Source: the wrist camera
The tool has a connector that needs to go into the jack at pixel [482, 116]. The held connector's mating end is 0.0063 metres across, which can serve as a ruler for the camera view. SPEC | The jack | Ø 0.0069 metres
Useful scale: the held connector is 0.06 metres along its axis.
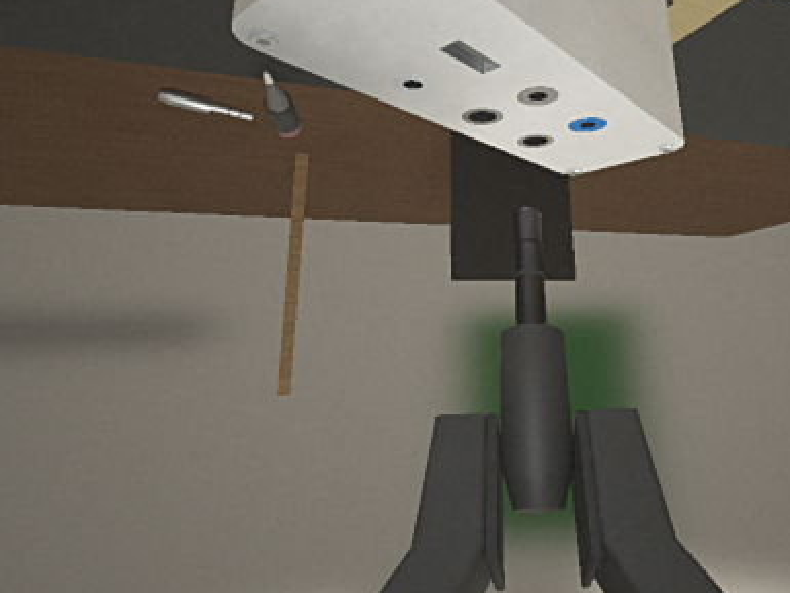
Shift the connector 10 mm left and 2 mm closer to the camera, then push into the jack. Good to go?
No. Tilt the connector's back end 21.1° farther from the camera, pivoting on its tip. Then make that move, and slide it straight in.
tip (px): [526, 212]
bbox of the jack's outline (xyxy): [468, 110, 496, 122]
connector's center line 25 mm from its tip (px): [530, 313]
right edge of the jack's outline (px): [496, 116]
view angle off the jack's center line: 66.1°
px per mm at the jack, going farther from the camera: 1.7
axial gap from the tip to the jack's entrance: 24 mm
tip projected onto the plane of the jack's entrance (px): [522, 118]
